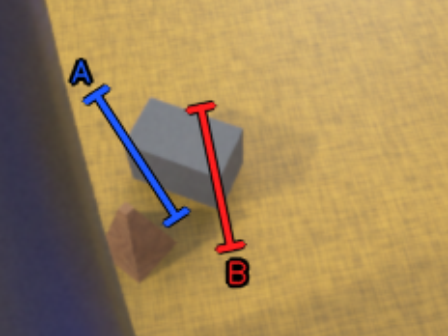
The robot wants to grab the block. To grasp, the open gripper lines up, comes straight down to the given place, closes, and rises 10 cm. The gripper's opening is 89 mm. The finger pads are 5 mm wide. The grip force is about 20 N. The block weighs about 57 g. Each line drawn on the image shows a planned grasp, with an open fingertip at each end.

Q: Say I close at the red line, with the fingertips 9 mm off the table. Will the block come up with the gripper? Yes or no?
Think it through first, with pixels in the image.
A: Open fingertips: [200, 107] and [230, 246]
Way in: clear.
The fingers overlap it by 28 mm from their tips.
Width at the pads: 39 mm
Once gripped, the pads press on it about 15° from head-on.
Weight: about 57 g
Center of mass: [185, 154], 16 mm horizontally from the middle of where it's gripped
The pads can hold that.
Answer: Yes
